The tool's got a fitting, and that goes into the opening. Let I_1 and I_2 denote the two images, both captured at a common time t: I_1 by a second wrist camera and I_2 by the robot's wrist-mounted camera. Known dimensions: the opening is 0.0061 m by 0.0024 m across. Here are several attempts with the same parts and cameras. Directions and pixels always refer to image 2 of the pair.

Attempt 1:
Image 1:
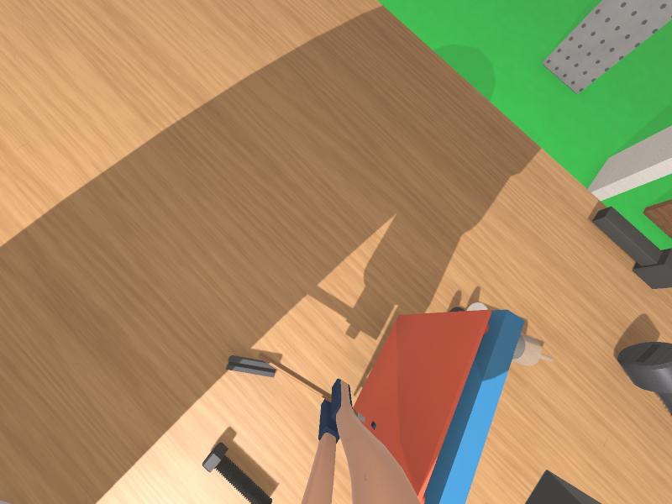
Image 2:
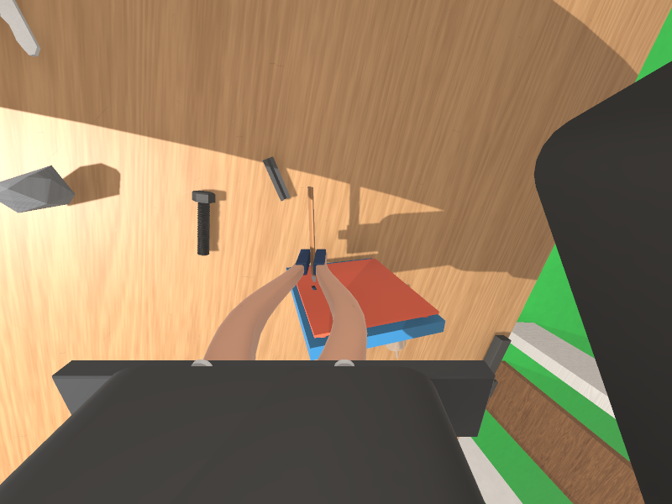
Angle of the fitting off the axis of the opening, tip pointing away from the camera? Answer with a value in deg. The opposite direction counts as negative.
0.0
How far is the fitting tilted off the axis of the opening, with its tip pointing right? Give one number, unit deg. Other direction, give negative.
0.1
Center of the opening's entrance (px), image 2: (313, 287)
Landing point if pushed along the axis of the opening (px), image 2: (313, 287)
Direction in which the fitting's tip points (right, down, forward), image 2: [0.00, 0.93, 0.36]

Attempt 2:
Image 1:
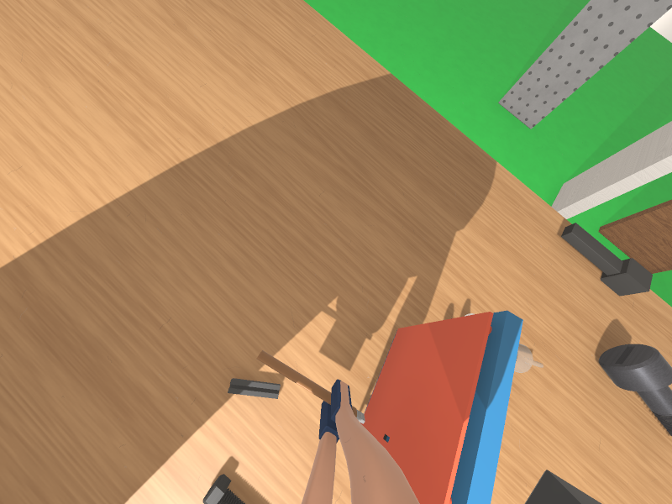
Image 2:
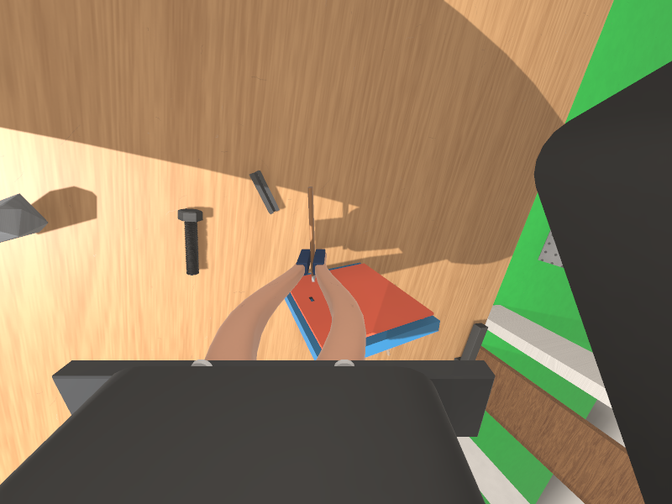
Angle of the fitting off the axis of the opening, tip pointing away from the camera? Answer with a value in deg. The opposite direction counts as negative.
-0.4
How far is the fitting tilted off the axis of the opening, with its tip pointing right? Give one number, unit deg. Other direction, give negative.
-1.6
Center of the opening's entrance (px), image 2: (311, 299)
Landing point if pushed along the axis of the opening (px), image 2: (314, 298)
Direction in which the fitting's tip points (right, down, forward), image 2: [0.00, 0.93, 0.36]

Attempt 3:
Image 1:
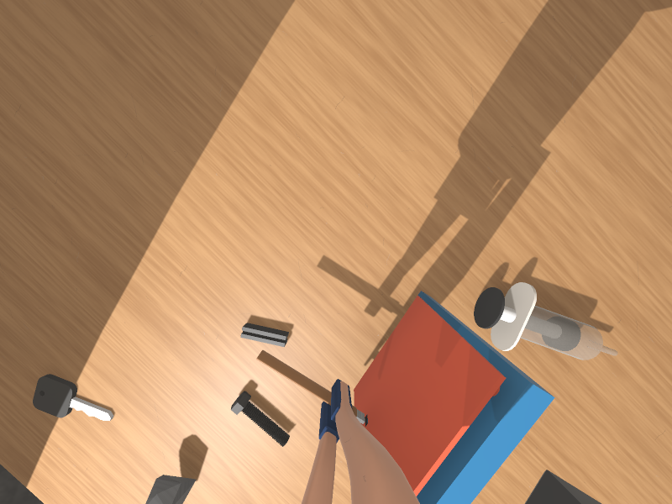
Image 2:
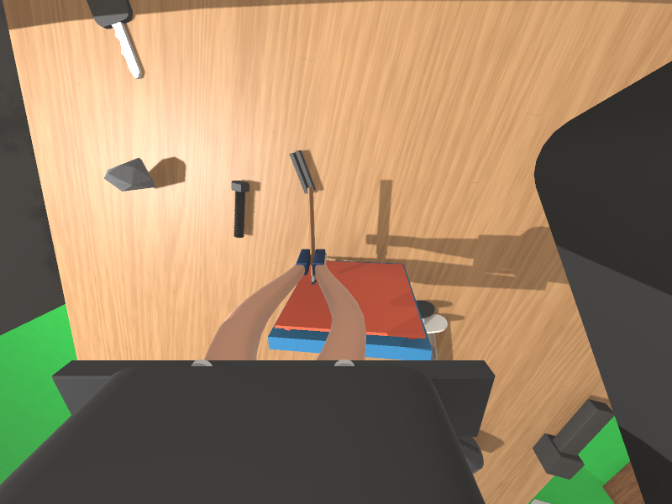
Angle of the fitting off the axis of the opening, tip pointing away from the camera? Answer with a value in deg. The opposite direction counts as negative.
0.0
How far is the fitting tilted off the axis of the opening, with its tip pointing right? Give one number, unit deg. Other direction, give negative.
-0.2
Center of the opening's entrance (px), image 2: (314, 282)
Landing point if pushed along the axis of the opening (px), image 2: (313, 281)
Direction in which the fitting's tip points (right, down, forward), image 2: [0.00, 0.93, 0.36]
